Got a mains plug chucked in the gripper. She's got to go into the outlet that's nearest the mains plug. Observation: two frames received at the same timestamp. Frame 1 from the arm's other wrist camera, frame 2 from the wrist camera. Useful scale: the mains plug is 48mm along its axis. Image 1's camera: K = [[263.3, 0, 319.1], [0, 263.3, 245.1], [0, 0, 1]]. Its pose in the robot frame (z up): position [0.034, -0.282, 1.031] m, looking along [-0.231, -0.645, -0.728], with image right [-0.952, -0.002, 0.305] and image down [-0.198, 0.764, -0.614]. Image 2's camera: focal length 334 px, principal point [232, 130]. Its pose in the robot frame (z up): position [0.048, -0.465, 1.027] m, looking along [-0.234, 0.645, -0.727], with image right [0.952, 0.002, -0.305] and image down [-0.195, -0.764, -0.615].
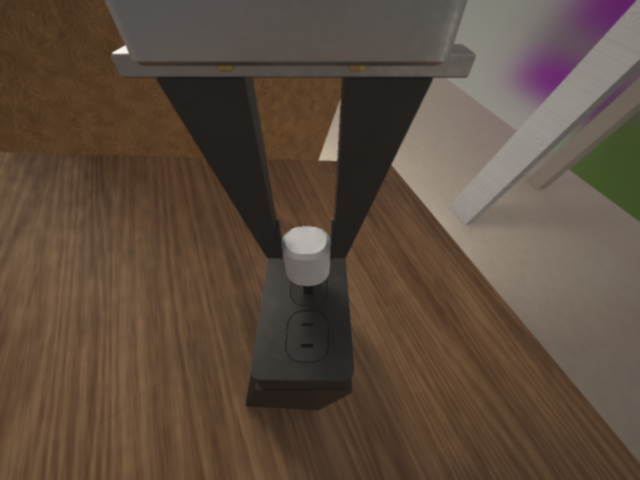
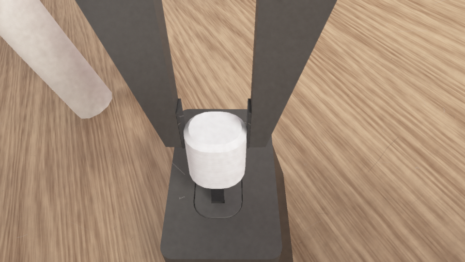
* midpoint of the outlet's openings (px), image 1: [309, 285]
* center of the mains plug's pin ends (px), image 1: [309, 284]
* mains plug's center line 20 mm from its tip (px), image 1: [307, 268]
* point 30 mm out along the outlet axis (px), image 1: [307, 257]
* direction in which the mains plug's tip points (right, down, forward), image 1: [0.00, 0.62, 0.79]
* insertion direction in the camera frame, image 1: [0.00, 0.65, 0.76]
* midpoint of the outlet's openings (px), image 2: [218, 190]
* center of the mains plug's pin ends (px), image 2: [218, 190]
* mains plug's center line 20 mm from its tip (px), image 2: [217, 167]
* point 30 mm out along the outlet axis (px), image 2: [216, 156]
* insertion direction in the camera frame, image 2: [0.00, 0.65, 0.76]
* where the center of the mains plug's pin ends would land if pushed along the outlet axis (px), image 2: [218, 190]
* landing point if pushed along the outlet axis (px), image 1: [309, 285]
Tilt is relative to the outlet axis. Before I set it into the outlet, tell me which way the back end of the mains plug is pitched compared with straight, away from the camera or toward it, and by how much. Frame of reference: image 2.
Away from the camera by 2.1°
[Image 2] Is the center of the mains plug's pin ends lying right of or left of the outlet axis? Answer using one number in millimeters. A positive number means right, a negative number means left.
0.0
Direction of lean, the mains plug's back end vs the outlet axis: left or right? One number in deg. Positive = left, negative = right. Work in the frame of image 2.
-0.4
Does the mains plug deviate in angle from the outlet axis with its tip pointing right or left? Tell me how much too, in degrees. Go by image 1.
0.3° right
